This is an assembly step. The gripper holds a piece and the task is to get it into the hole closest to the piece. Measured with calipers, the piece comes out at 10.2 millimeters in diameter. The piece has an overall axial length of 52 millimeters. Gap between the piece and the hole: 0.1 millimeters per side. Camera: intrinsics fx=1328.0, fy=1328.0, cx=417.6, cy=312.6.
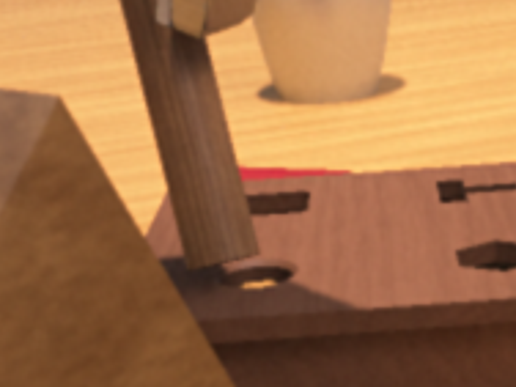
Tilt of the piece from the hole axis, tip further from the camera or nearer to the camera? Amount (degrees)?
20° nearer

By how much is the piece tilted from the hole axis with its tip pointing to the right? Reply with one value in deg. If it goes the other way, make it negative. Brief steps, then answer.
Tip at (224, 262)
30 mm back along its center line: (170, 49)
If it were straight, that would be at (198, 44)
The difference has a component of 30.0 px to the left
At about 7.58 px/mm, that's 30.0 / 7.58 = 4.0 mm
Its upper end leans asin(4.0 / 30) = 8° that way, so its tip points to the right
So: 8

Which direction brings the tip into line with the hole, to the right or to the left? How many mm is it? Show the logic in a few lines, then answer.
Tip at (224, 262), hole at (256, 272)
Gap along the axis ≈ 3.4 mm
Pushed straight in, it lands at (227, 286)
Its miss has a component of 30.4 px to the left
Scale that way ≈ 7.17 px/mm
Offset = 30.4 / 7.17 = 4.2 mm
So: 4.2 mm right

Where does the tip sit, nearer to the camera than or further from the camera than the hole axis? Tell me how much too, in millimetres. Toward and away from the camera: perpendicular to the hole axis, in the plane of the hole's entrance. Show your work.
Tip at (224, 262), hole at (256, 272)
Gap along the axis ≈ 3.4 mm
Pushed straight in, it lands at (227, 286)
Its miss has a component of 10.0 px nearer to the camera
Scale that way ≈ 2.31 px/mm
Offset = 10.0 / 2.31 = 4.3 mm
So: 4.3 mm nearer
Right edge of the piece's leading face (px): (260, 253)
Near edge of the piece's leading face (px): (222, 262)
